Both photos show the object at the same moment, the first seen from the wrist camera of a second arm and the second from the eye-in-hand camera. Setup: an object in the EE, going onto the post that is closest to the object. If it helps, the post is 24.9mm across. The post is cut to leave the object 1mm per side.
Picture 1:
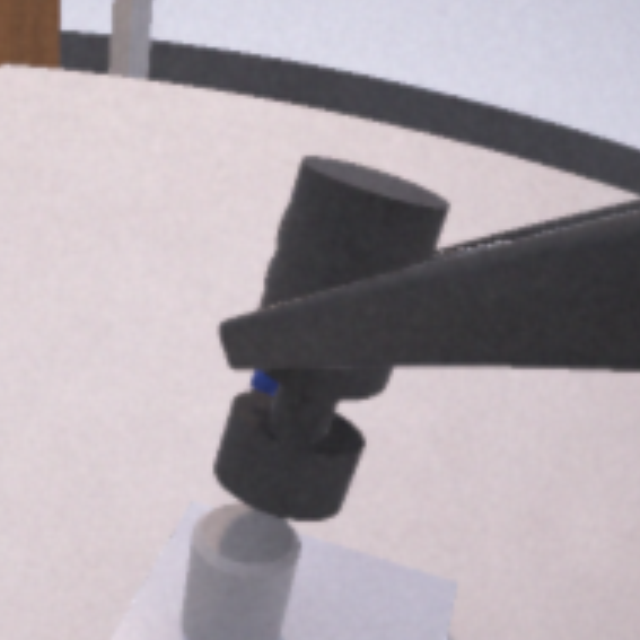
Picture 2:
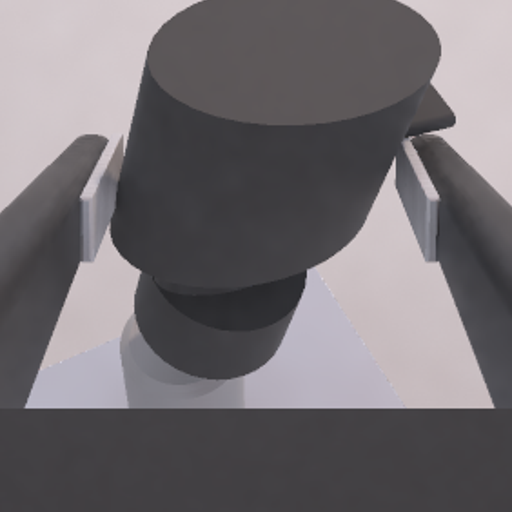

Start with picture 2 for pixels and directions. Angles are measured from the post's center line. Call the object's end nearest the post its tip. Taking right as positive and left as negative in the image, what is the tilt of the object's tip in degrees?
-13°
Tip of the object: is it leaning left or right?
Left.
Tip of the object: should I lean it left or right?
Right.
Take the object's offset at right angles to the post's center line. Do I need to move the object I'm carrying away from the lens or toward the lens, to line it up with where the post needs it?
I need to move it away from the lens.
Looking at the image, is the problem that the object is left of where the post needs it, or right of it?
It's right of it.
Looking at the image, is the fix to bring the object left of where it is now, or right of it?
The fix is to bring it left.
